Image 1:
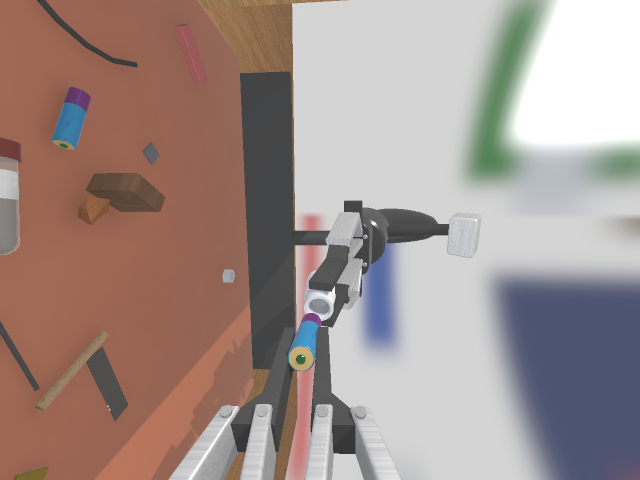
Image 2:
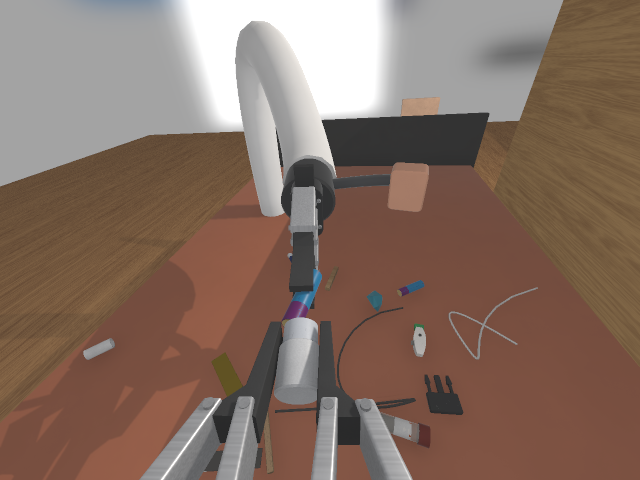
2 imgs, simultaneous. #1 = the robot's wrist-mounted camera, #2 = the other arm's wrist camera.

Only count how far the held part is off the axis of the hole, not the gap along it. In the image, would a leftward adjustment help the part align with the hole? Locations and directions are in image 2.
No
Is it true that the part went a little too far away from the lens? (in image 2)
Yes
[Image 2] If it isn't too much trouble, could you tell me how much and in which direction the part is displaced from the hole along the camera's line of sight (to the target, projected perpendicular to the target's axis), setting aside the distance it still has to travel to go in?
6 mm away from the camera
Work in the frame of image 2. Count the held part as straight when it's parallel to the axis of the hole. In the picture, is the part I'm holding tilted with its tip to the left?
Yes
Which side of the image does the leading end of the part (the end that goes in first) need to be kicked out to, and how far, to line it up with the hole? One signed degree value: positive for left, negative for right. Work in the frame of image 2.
-18°
